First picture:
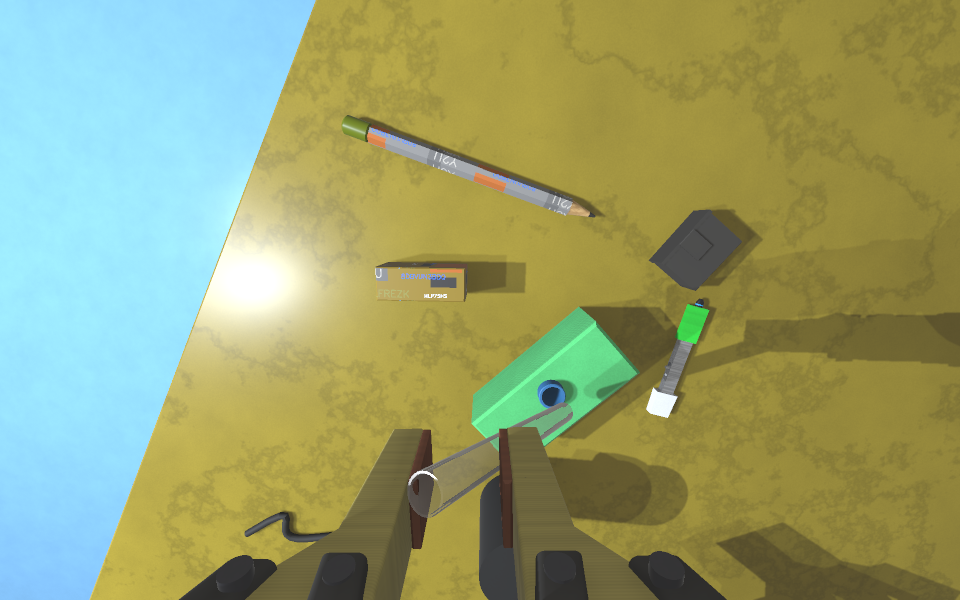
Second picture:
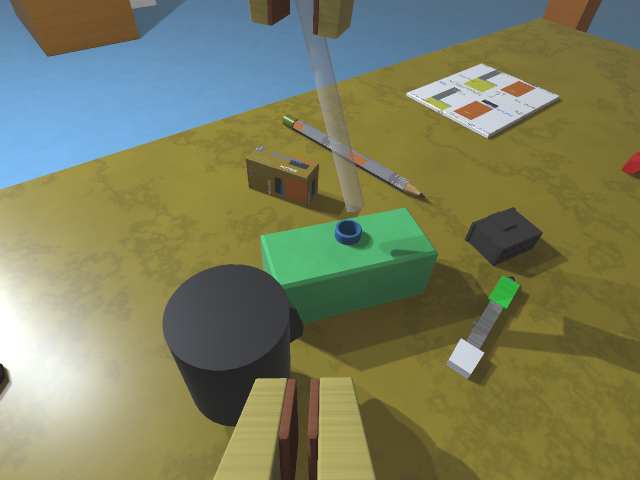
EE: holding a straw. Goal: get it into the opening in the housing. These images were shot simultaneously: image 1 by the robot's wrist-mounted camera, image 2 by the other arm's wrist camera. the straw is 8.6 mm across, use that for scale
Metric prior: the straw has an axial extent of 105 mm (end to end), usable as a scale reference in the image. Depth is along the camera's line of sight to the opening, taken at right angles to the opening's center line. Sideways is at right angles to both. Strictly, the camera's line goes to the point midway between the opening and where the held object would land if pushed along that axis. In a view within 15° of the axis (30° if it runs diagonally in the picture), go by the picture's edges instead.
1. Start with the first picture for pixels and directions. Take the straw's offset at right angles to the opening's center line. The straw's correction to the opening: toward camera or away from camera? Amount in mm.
Toward camera, 1 mm.
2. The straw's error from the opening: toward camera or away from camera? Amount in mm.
Away from camera, 1 mm.
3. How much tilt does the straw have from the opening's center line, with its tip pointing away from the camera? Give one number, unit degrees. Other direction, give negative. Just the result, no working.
+28
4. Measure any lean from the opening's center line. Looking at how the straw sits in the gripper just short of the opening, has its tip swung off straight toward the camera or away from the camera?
Its tip has swung 28° away from the camera.
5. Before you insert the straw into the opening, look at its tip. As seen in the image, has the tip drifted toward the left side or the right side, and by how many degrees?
The right side, 18 degrees
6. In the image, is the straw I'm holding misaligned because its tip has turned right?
Yes
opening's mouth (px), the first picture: (552, 396)
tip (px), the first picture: (563, 412)
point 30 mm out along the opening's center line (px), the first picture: (565, 430)
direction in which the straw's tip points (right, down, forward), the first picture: [0.46, 0.12, 0.88]
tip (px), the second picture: (356, 208)
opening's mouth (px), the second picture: (348, 228)
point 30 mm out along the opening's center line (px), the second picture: (355, 179)
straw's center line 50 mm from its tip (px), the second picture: (329, 98)
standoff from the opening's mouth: 14 mm
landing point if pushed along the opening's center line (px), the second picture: (352, 230)
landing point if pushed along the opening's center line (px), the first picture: (557, 398)
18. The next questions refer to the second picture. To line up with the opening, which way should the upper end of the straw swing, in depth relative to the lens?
Toward the lens
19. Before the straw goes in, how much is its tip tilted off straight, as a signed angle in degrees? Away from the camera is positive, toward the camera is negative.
-25°
